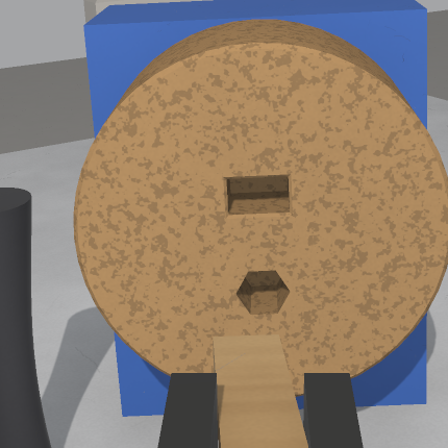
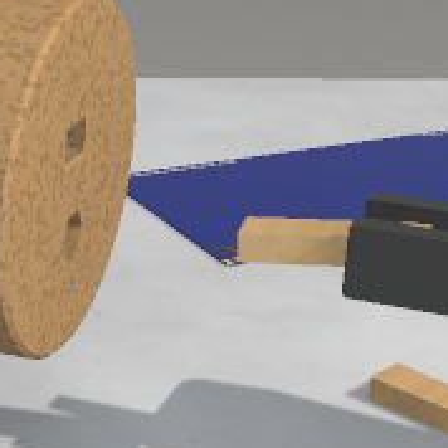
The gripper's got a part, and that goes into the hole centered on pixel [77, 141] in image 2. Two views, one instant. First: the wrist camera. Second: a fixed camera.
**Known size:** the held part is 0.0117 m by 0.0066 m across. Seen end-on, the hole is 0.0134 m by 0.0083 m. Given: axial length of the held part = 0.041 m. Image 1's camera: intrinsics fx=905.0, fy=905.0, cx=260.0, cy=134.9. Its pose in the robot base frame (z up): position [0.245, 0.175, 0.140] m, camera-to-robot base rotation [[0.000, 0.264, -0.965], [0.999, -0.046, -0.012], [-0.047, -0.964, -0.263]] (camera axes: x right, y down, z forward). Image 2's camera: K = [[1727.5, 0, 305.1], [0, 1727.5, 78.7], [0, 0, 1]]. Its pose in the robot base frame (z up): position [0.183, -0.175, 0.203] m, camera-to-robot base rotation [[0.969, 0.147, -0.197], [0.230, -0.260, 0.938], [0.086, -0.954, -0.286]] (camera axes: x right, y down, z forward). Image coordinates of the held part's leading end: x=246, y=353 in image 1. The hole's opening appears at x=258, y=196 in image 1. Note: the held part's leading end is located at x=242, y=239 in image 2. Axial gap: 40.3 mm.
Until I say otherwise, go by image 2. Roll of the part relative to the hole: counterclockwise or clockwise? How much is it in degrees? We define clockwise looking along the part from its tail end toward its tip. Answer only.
Clockwise, 3 degrees
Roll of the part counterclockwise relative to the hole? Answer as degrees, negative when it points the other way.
-3
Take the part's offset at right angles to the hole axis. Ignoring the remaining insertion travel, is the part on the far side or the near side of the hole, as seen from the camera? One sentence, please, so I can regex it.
It is on the far side.
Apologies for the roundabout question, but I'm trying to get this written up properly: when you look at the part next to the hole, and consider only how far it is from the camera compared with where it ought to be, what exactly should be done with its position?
Move it closer to the camera
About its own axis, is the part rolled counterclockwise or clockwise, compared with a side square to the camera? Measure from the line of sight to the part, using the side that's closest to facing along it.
Counterclockwise
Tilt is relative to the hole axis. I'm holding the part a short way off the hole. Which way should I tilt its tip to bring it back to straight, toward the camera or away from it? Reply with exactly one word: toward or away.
away
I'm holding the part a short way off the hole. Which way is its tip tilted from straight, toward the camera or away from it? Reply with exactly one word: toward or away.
toward
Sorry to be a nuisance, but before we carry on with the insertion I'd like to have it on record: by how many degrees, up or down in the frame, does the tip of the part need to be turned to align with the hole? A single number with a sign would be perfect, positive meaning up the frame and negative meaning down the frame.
+7°
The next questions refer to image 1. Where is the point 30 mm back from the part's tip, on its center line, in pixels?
x=259, y=434
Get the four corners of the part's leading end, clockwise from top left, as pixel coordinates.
x=213, y=336, x=278, y=334, x=278, y=369, x=213, y=372
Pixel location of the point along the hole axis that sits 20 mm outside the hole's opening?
x=257, y=230
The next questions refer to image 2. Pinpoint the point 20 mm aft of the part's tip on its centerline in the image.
x=332, y=242
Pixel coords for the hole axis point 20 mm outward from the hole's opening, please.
x=162, y=155
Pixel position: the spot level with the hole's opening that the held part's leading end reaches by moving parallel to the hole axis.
x=69, y=209
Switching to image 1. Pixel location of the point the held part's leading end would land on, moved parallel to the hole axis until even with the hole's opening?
x=248, y=262
